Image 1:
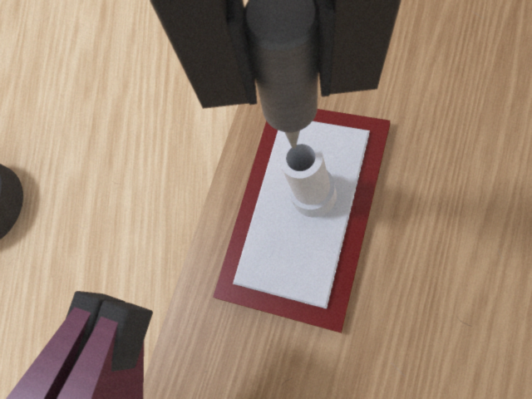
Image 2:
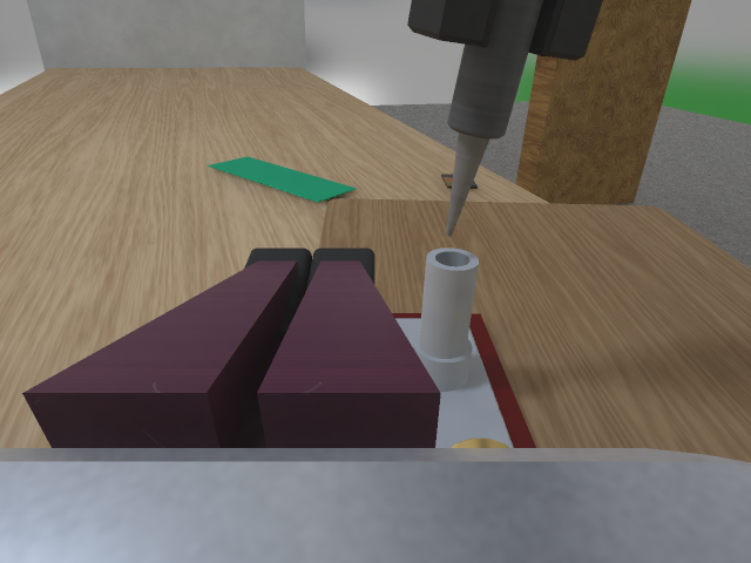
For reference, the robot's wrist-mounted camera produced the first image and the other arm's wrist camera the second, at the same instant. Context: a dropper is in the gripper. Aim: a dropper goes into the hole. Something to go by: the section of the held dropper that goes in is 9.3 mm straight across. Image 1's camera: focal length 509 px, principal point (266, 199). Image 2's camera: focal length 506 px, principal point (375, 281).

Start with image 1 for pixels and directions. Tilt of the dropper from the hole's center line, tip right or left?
left

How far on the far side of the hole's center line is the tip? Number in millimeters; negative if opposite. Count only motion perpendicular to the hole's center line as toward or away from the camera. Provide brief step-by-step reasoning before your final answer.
Image 1: tip at (293, 145), hole at (300, 157)
Image 2: tip at (448, 235), hole at (452, 258)
Let g be the gap along the axis, d the offset away from image 1's camera, and s the offset to the right in image 1
s ≈ -1.0 mm
In image 1 it looks 4.8 mm out along the axis: 0.41 g + 0.91 d + 0.01 s = 4.8
In image 2 it looks 7.3 mm out along the axis: 0.9 g + 0.3 d + 0.3 s = 7.3
Solving: g = 7.9 mm, d = 1.7 mm
=> 1.7

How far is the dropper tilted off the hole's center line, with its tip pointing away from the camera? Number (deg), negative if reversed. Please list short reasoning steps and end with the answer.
Tip at (293, 145)
50 mm back along its center line: (287, 80)
If it were straight, that would be at (266, 71)
The difference has a component of 14.9 px towards the camera
At about 3.15 px/mm, that's 14.9 / 3.15 = 4.7 mm
Its rear end leans asin(4.7 / 50) = 5° that way, so its tip points away from the camera
=> 5
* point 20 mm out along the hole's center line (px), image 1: (292, 135)
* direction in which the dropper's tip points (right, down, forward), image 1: [0.09, 0.25, 0.96]
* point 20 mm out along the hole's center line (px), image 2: (459, 199)
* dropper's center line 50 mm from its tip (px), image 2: (491, 66)
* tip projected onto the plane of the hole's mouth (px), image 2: (446, 257)
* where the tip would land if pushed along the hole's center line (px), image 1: (296, 154)
